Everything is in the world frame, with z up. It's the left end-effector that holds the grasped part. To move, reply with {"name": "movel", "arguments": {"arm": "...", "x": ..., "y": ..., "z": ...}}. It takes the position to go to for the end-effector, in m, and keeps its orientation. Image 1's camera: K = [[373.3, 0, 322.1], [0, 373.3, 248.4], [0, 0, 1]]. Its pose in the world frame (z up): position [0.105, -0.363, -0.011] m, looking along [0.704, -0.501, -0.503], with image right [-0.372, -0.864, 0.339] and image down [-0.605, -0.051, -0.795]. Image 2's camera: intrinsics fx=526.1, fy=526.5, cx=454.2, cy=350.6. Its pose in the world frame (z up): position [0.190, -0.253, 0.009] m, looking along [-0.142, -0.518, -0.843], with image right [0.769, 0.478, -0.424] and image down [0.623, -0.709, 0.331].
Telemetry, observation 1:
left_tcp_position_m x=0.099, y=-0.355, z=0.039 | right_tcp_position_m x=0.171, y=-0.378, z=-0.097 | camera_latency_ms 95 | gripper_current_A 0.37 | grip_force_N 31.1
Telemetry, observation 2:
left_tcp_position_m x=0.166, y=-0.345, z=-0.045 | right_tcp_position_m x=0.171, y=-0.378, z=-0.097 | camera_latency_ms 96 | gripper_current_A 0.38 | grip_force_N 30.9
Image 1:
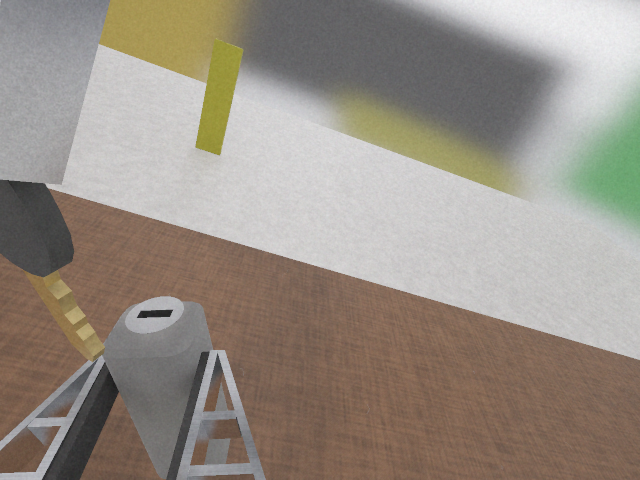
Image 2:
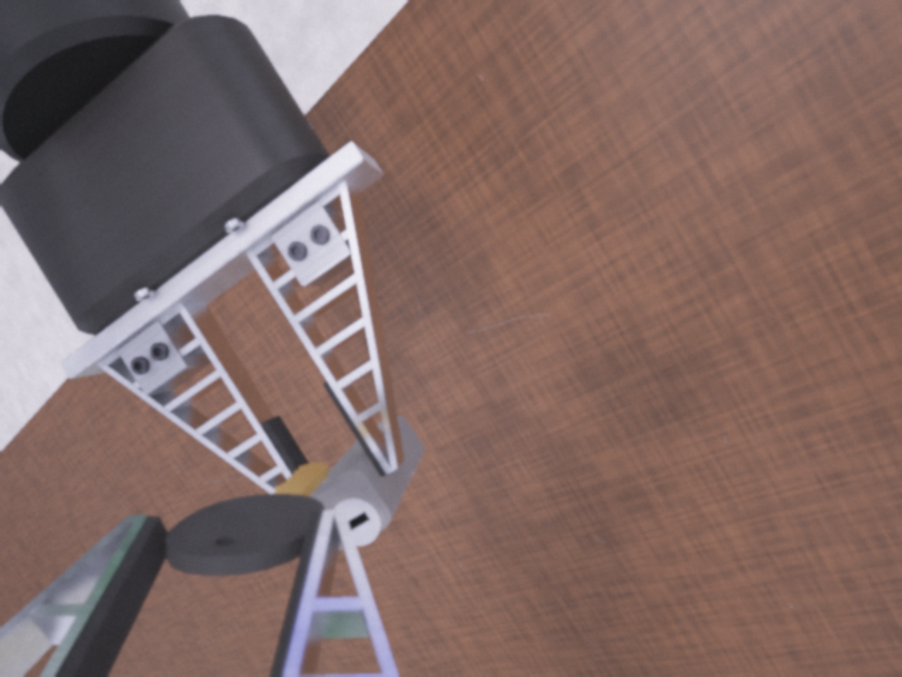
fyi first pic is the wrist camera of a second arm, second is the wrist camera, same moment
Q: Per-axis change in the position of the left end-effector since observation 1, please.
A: x=0.067, y=0.010, z=-0.084
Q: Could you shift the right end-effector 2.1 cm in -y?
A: {"name": "movel", "arguments": {"arm": "right", "x": 0.171, "y": -0.399, "z": -0.097}}
